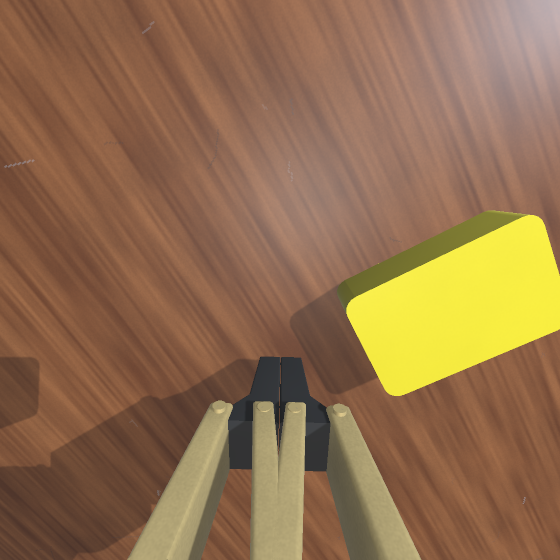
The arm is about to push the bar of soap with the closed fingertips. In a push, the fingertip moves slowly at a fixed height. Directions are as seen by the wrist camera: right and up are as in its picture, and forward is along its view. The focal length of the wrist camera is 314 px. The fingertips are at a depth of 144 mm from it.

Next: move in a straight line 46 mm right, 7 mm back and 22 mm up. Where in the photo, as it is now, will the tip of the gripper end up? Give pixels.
(386, 330)

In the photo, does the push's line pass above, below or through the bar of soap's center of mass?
Through it

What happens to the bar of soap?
It slides along with almost no turn.

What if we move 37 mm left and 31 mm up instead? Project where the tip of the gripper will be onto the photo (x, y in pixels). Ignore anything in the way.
(199, 308)

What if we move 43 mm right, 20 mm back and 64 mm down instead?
(389, 553)
